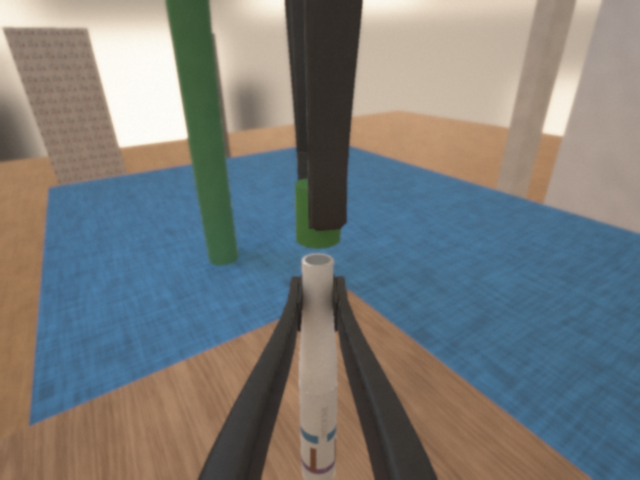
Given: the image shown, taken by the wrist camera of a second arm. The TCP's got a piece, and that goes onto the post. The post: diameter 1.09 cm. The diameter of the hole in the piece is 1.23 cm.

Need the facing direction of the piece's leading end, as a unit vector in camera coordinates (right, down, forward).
[-0.01, 0.92, 0.40]
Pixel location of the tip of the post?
(317, 259)
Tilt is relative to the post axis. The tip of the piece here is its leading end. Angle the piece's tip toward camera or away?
toward
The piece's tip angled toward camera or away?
away
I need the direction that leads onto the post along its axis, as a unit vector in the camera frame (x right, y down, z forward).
[0.00, 0.94, 0.35]
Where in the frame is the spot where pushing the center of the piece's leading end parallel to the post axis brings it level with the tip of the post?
(318, 261)
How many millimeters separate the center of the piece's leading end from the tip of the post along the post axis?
8.0 mm
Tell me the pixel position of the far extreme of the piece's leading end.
(318, 230)
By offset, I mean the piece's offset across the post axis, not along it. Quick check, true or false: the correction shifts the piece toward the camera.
False
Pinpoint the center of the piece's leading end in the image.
(318, 239)
